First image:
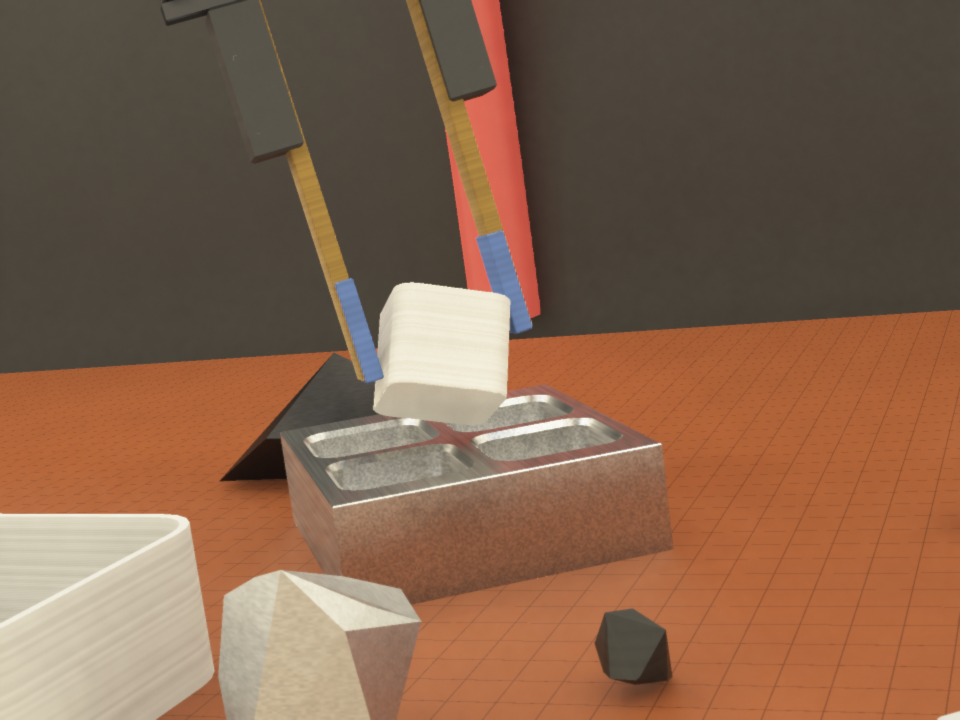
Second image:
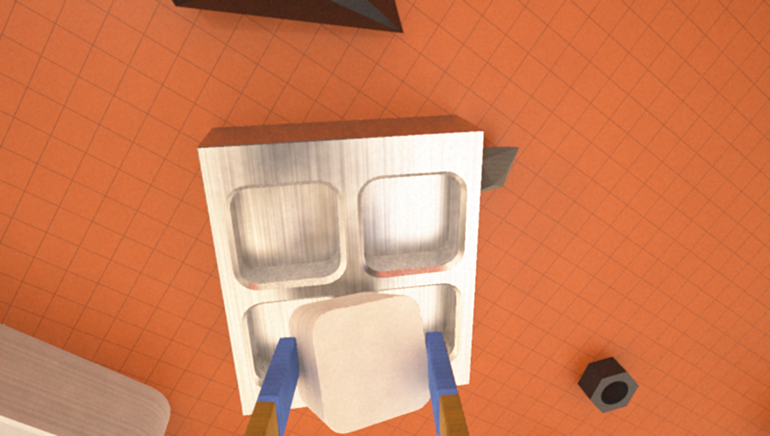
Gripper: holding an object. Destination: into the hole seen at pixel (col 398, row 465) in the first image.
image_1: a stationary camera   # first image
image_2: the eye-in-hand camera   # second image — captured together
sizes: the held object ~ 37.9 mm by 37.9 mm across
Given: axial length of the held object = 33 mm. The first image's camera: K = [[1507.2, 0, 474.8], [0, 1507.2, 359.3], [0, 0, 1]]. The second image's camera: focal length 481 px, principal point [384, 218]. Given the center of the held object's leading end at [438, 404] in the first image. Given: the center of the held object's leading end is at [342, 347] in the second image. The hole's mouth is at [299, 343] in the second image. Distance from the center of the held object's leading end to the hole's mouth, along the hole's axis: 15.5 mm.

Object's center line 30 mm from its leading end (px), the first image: [443, 316]
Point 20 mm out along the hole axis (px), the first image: [389, 403]
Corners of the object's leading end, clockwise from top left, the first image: [390, 379], [511, 393], [482, 426], [369, 414]
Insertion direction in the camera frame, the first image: [0.13, 0.98, 0.17]
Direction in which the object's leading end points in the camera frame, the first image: [-0.04, 0.94, -0.33]
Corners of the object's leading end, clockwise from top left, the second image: [285, 307], [379, 288], [394, 383], [301, 411]
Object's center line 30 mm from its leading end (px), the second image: [372, 359]
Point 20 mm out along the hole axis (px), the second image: [299, 376]
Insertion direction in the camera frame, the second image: [-0.17, -0.37, 0.91]
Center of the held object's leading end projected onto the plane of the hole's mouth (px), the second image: [338, 324]
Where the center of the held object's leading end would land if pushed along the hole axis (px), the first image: [445, 451]
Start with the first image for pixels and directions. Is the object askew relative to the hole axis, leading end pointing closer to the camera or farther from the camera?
Closer
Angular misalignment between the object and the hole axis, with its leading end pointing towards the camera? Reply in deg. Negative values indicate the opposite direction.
29
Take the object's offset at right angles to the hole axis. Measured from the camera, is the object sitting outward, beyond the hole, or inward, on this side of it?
Outward
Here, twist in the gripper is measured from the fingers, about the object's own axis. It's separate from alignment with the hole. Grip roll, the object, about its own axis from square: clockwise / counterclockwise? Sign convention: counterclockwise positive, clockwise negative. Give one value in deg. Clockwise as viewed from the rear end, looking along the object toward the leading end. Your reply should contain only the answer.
8
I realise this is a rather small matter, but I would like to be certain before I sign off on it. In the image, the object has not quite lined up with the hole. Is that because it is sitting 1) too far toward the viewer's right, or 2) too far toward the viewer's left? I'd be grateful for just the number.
1
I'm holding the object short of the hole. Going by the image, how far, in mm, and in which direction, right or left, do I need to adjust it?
15.1 mm, left
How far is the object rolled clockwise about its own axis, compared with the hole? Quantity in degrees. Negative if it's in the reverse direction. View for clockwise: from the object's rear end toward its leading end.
0
